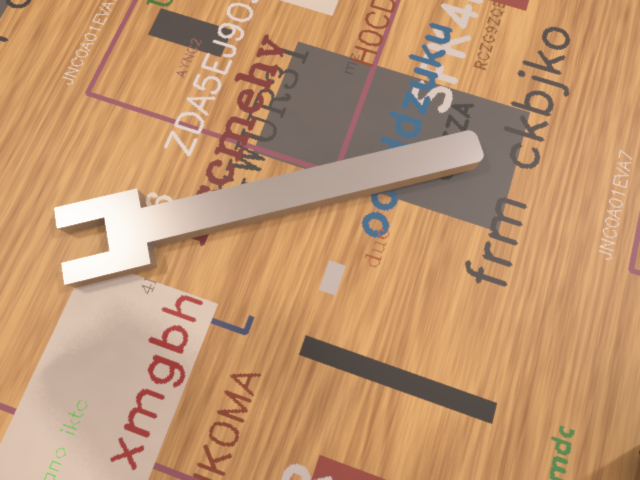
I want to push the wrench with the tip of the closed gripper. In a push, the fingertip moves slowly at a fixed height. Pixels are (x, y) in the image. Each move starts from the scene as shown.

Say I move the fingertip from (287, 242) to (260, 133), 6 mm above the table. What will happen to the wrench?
It slides, and turns counterclockwise by about 30° (seen from above).

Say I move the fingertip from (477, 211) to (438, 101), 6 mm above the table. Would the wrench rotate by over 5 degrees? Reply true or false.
true

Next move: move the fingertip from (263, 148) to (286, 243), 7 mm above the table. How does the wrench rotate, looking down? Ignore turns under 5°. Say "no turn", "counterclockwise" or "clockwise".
clockwise

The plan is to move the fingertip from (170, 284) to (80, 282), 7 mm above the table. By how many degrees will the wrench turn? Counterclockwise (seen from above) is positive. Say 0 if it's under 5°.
0

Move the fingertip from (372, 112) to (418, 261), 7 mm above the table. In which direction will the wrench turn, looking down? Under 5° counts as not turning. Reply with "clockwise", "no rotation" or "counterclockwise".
clockwise

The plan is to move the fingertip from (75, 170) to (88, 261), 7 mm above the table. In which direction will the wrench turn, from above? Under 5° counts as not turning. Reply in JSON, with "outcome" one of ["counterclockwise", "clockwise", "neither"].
{"outcome": "counterclockwise"}
